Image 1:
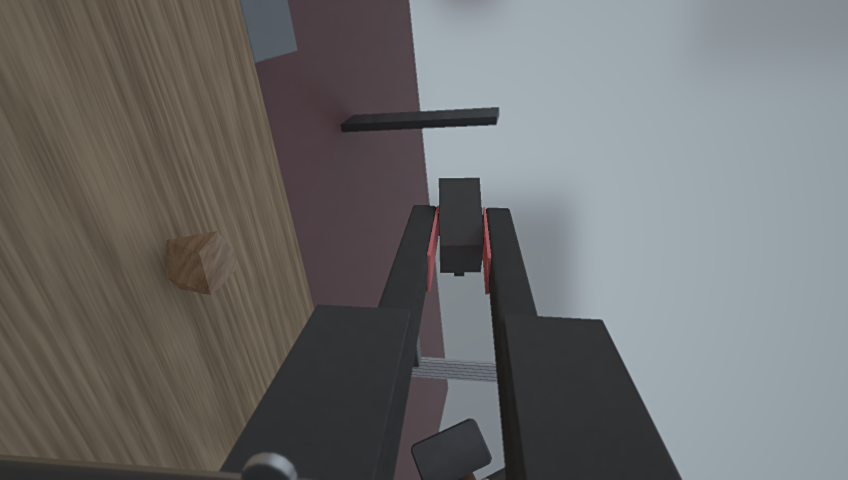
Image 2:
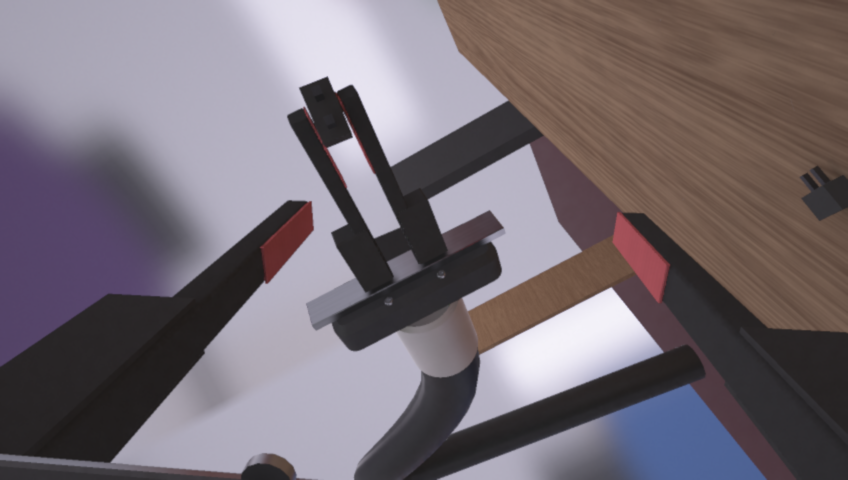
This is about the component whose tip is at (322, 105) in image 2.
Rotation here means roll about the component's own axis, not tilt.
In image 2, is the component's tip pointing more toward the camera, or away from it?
toward
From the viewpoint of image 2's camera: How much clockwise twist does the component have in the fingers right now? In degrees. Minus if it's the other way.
3.8
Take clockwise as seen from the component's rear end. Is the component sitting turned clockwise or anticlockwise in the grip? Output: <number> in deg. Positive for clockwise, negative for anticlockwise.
-3.8
